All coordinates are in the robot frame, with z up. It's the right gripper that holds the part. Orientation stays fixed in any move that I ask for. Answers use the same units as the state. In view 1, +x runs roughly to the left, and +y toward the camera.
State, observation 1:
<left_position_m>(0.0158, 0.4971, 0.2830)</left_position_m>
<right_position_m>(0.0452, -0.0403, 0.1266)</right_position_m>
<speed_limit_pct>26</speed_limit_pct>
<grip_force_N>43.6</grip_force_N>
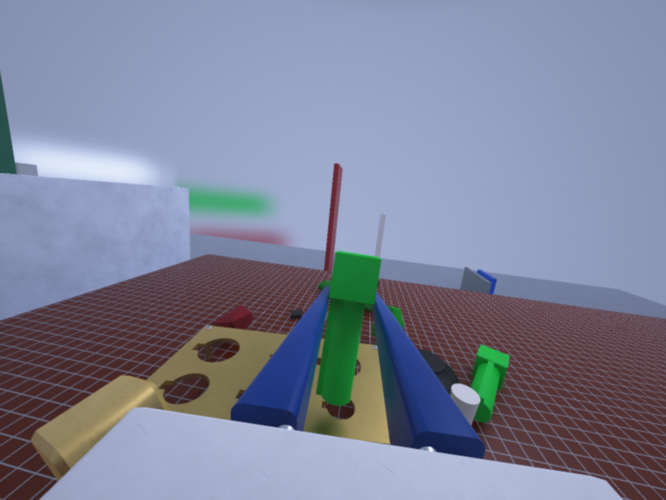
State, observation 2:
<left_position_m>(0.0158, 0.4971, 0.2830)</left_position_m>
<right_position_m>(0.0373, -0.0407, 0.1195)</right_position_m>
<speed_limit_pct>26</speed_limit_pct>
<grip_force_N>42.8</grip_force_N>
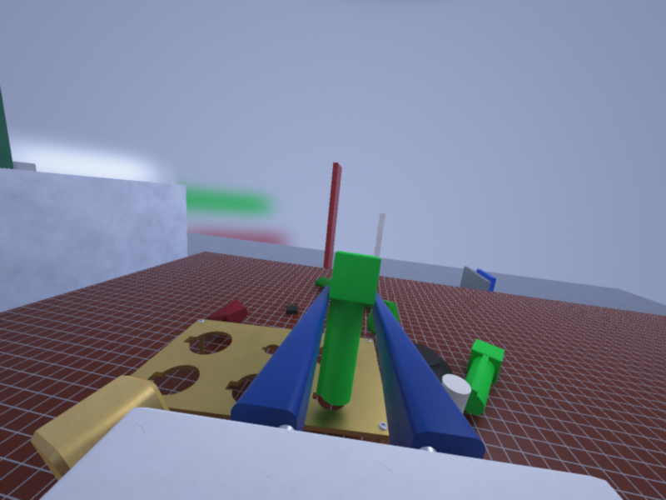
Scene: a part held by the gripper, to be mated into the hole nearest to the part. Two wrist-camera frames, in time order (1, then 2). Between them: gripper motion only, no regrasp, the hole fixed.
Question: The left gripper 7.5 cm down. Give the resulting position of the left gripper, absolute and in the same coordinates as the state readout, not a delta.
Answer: (0.0158, 0.4971, 0.2080)

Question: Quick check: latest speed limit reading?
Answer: 26%
